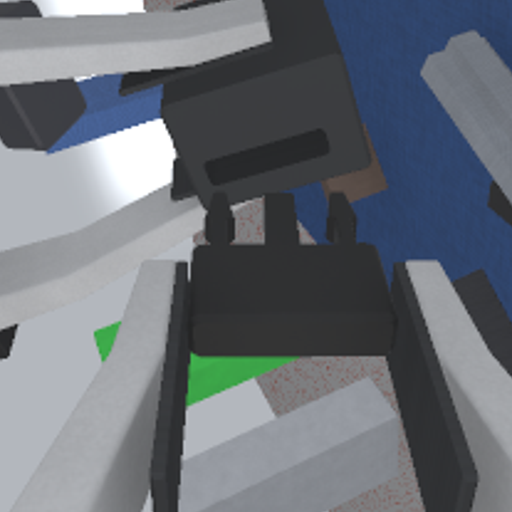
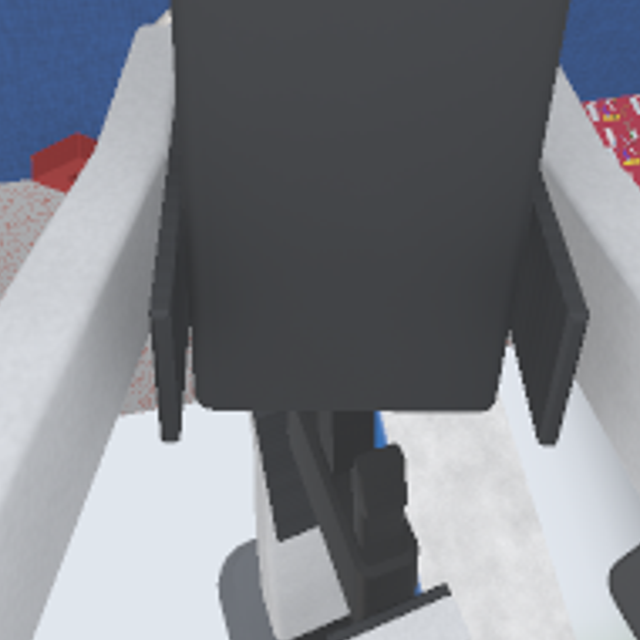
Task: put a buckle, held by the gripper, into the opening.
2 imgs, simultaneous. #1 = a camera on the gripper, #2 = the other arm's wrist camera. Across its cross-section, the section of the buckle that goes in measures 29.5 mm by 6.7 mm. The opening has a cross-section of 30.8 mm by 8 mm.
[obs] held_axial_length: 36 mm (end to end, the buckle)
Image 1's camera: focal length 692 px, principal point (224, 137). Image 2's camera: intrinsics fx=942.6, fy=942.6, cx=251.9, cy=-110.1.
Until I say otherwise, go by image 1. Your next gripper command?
Tilt the buckle's tail end 3° further from the camera, pivoting on its leading end. Twist it 18° anticlockwise, as seen from its tail end. Shift the buckle 1.2 mm to the left and 7.9 mm further from the camera. Then slide it straight in.
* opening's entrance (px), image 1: (266, 158)
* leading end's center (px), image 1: (277, 205)
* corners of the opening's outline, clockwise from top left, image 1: (201, 162), (323, 127), (332, 153), (212, 187)
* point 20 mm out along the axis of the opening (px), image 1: (272, 210)
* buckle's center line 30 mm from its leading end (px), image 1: (289, 312)
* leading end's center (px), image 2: (345, 382)
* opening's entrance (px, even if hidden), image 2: (297, 263)
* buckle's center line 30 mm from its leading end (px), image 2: (347, 500)
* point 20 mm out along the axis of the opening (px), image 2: (295, 363)
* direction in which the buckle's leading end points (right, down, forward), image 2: [-0.05, -0.88, -0.47]
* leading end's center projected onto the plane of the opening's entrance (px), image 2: (354, 247)
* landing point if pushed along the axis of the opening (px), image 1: (268, 130)

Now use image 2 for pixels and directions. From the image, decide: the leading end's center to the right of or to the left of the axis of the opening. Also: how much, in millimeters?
right, 7.2 mm

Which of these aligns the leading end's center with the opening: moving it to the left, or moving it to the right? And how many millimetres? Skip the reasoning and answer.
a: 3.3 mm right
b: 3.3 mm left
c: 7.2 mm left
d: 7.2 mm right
c
